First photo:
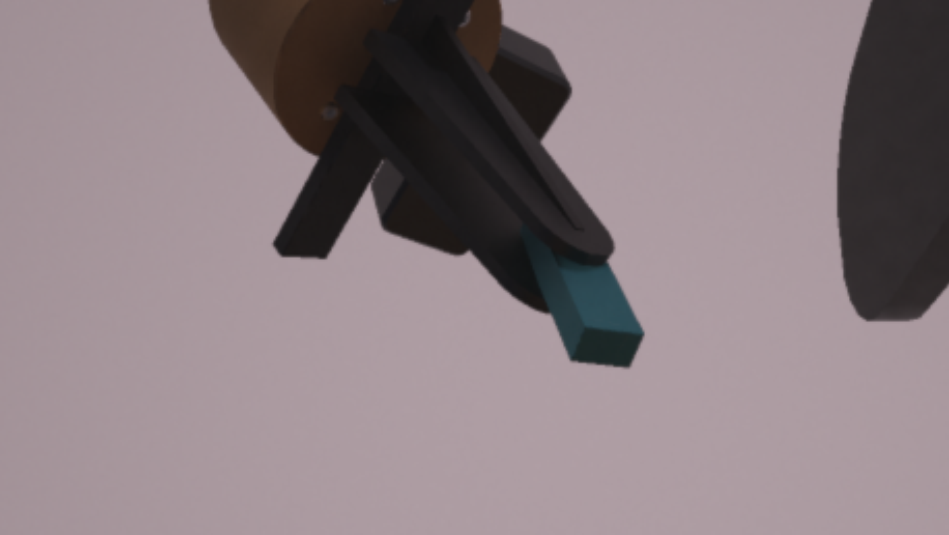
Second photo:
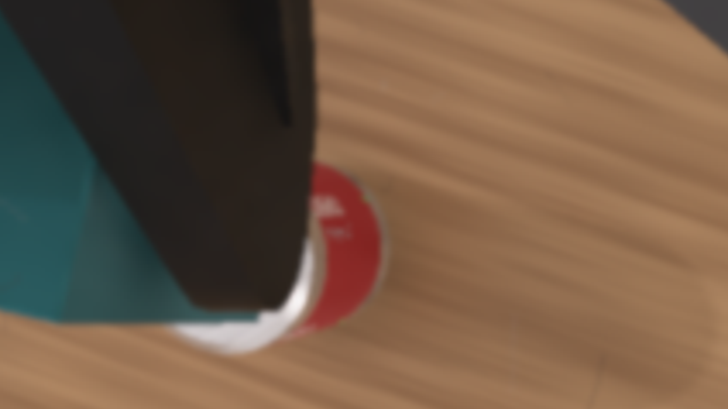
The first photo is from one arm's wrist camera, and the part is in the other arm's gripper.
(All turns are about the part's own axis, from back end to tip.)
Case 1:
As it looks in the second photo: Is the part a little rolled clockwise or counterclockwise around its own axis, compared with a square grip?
clockwise
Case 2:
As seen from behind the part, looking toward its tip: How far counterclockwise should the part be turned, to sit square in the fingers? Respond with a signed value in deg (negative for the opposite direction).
13.5
